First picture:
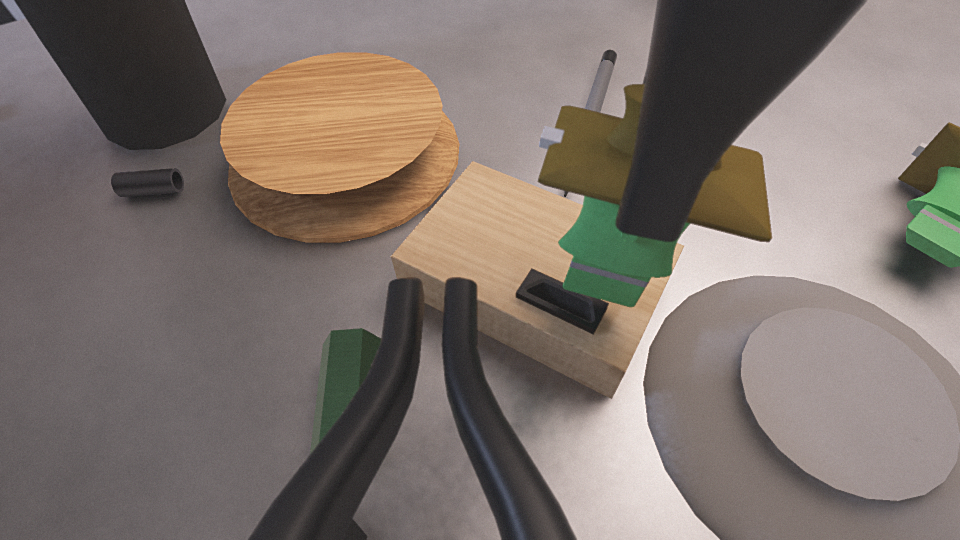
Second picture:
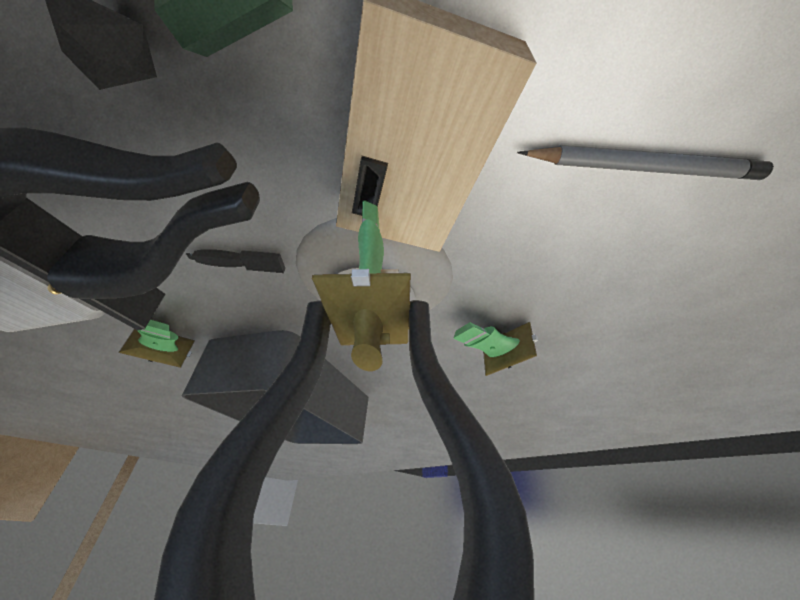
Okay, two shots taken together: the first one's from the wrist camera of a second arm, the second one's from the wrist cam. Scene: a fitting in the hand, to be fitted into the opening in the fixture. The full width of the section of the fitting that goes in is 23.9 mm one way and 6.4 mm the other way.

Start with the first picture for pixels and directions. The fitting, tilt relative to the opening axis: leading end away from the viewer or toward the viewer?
toward
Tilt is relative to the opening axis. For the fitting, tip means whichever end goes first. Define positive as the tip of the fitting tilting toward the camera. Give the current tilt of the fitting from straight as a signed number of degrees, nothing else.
5
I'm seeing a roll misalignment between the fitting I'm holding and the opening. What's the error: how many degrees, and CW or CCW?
15° CCW
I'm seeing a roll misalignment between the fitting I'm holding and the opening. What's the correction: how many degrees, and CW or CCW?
15° CW
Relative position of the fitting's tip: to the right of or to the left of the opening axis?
right
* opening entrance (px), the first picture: x=562, y=297
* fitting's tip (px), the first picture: x=598, y=291
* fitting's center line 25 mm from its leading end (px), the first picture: x=622, y=240
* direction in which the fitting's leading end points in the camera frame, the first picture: [-0.10, 0.61, 0.78]
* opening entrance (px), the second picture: x=368, y=191
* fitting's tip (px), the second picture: x=372, y=219
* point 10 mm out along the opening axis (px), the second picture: x=365, y=205
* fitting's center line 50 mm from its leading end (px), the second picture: x=369, y=311
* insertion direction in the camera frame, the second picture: [0.07, -0.80, 0.59]
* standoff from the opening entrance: 6 mm
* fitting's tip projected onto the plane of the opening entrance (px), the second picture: x=373, y=211
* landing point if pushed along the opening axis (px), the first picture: x=595, y=300
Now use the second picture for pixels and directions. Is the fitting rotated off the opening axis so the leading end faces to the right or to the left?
left
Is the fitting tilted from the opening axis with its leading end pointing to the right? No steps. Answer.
no
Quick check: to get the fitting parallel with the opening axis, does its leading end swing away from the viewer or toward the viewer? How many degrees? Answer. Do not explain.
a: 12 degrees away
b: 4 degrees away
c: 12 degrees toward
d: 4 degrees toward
b
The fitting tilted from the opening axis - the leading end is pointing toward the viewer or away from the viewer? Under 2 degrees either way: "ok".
toward
